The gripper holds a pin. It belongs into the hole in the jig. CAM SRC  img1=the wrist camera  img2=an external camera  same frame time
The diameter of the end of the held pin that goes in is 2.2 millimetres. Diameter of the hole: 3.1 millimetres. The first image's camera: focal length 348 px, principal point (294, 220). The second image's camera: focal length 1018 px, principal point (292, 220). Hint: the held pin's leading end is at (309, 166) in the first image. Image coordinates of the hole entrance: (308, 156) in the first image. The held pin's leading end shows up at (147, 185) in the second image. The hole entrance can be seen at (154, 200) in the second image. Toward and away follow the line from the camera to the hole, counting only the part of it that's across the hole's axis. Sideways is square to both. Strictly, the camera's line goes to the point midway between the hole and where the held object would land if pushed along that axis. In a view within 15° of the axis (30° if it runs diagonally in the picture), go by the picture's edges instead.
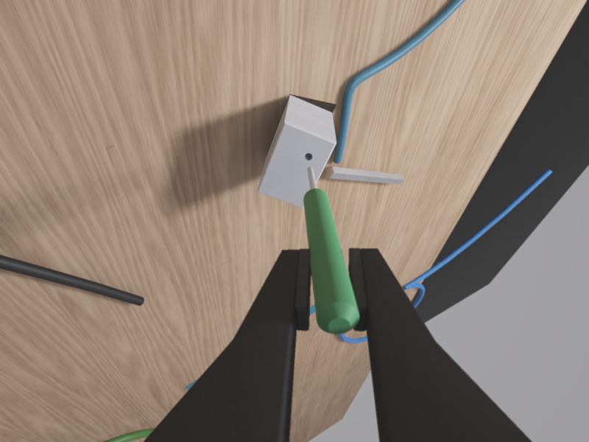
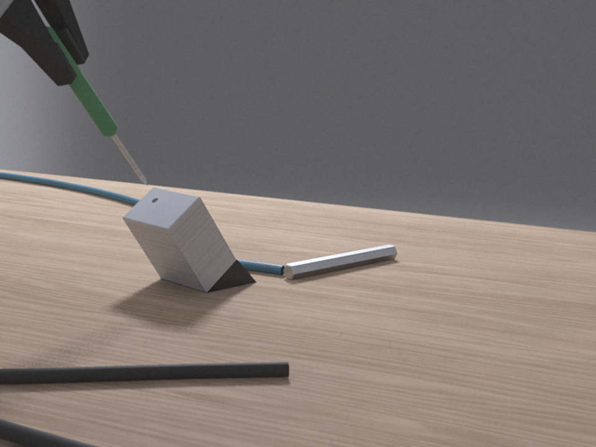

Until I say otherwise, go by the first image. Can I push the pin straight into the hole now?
Not yet. Swing the pin's tail end 4 degrees left and 7 degrees to the far side, pivoting on its leading end. Then push it straight in.
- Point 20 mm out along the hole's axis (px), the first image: (308, 180)
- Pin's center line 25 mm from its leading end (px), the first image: (314, 192)
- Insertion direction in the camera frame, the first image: [0.04, -0.56, 0.83]
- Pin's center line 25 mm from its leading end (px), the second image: (117, 140)
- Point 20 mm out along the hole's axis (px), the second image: (133, 165)
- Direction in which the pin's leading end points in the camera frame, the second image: [0.46, 0.76, 0.46]
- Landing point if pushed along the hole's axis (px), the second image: (155, 199)
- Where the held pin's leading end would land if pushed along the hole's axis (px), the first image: (309, 157)
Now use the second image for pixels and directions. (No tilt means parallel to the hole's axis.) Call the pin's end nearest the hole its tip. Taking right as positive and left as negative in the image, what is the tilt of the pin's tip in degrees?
2°
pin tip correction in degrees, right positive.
-2
